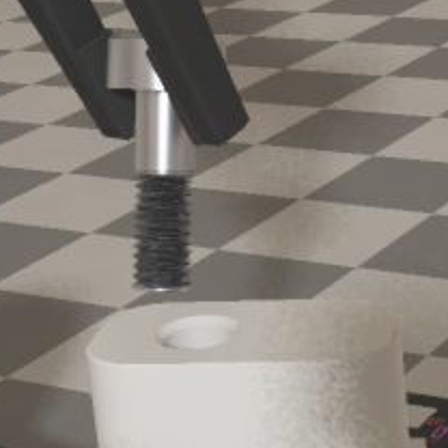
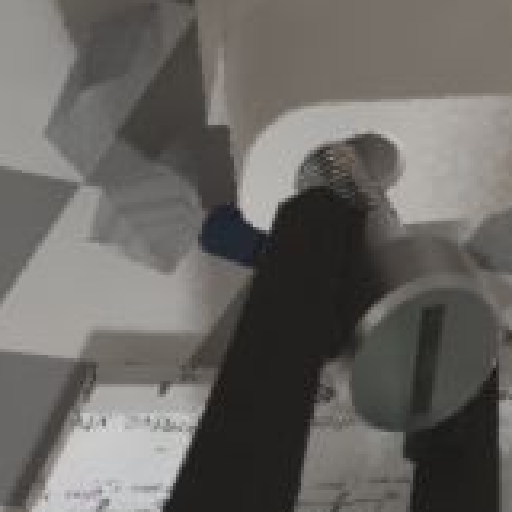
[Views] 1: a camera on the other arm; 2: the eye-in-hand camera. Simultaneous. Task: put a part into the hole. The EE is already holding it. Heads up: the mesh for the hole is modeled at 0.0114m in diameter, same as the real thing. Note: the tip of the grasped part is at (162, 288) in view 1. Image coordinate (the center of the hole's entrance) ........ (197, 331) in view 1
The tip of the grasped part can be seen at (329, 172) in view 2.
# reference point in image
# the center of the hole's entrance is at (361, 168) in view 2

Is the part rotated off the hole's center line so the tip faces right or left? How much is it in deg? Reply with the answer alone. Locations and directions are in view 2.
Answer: Left, 8 degrees

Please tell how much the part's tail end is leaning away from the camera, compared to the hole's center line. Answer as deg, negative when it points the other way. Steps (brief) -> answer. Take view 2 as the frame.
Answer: If it were straight, the part would be seen about 46° from end-on
It's seen about 33° from end-on
Its tail end leans 46 - 33 = 13° towards the camera, so its tip points away from the camera
Answer: -13

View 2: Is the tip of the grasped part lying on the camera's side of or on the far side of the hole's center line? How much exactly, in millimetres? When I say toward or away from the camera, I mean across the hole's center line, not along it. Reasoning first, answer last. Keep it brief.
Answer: View 2: tip at (329, 172), hole at (361, 168)
View 1: tip at (162, 288), hole at (197, 331)
Let g be the gap along the axis, d the offset away from view 2's camera, and s the offset to the right in view 2
s ≈ -4.4 mm
In view 2 it looks -0.9 mm out along the axis: 0.72 g + 0.69 d + 0.01 s = -0.9
In view 1 it looks 7.6 mm out along the axis: 0.93 g - 0.38 d + 0.03 s = 7.6
Solving: g = 5.5 mm, d = -7.0 mm
Answer: Camera's side, 7.0 mm
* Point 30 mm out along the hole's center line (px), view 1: (178, 152)
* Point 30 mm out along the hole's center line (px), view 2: (404, 341)
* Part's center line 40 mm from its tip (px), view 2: (423, 354)
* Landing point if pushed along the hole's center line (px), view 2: (323, 144)
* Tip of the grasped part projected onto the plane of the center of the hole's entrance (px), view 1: (165, 320)
